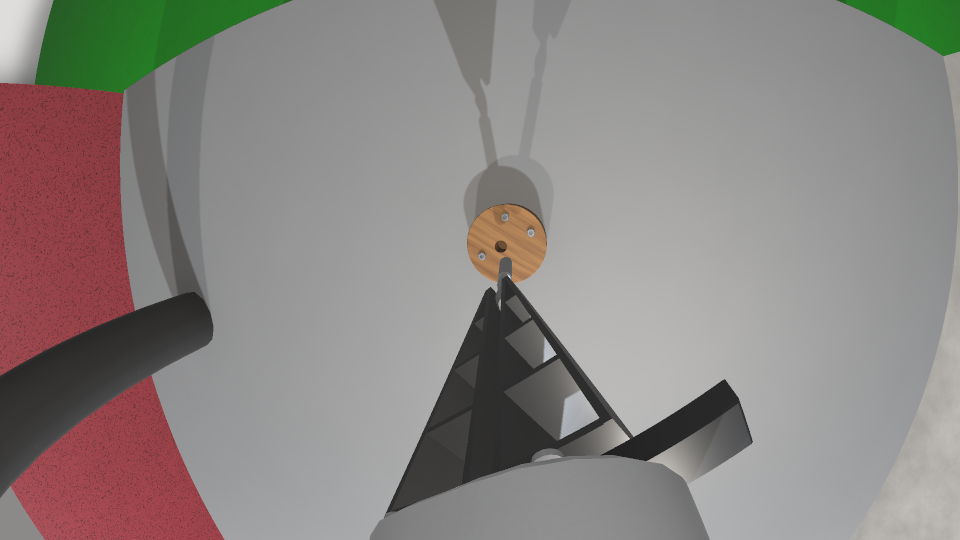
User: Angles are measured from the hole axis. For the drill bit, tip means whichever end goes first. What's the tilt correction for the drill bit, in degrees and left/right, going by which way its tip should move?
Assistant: 5° right
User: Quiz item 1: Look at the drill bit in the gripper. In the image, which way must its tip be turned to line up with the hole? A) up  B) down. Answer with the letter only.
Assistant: B
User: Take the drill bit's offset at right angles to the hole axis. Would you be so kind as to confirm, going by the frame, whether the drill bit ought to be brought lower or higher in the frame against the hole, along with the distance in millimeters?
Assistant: Higher, 6.6 mm
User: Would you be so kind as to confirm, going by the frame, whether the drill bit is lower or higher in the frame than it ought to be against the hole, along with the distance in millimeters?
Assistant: Lower, 6.6 mm
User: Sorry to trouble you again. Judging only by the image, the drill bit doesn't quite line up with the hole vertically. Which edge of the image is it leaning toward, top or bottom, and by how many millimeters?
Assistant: Bottom, 6.6 mm
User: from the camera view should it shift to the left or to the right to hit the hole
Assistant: to the left
